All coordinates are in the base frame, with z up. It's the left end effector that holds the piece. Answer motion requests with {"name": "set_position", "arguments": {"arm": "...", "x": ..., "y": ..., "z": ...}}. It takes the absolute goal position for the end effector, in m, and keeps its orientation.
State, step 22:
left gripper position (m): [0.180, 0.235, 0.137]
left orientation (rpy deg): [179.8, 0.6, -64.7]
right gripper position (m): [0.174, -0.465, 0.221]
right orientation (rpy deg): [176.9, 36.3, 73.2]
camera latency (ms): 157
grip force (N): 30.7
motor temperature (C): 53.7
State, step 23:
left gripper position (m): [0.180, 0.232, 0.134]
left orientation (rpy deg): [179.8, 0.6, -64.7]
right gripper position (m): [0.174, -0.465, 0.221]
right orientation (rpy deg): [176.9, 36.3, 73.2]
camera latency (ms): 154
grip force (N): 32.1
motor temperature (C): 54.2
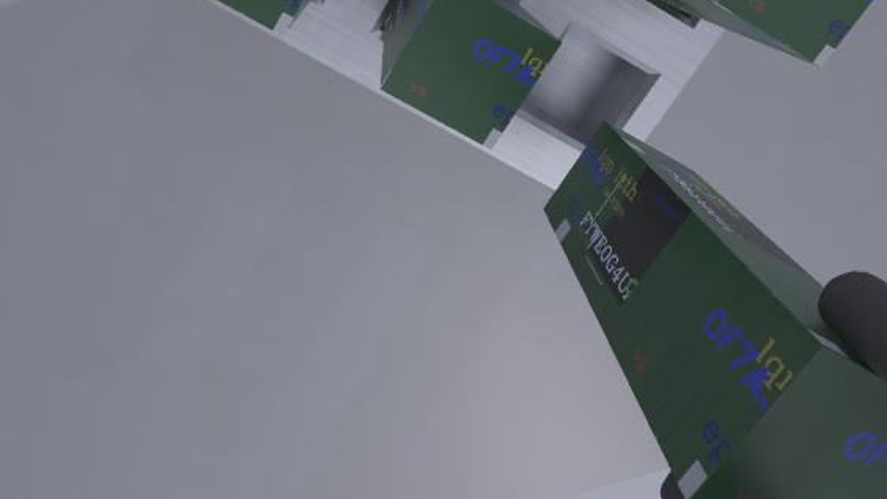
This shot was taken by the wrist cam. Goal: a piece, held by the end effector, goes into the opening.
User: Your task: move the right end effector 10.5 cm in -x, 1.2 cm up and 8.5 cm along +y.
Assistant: {"name": "set_position", "arguments": {"arm": "right", "x": 0.069, "y": -0.380, "z": 0.233}}
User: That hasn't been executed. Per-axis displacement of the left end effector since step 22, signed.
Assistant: [0.000, -0.003, -0.003]
